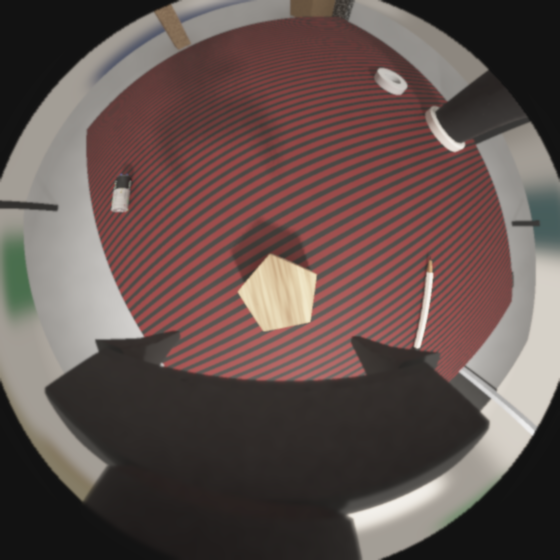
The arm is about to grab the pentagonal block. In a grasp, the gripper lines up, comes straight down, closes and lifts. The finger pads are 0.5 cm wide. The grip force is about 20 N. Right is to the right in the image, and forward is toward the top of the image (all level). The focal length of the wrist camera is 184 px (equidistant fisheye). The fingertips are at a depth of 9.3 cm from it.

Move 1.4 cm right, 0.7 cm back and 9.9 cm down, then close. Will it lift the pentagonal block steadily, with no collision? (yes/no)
yes
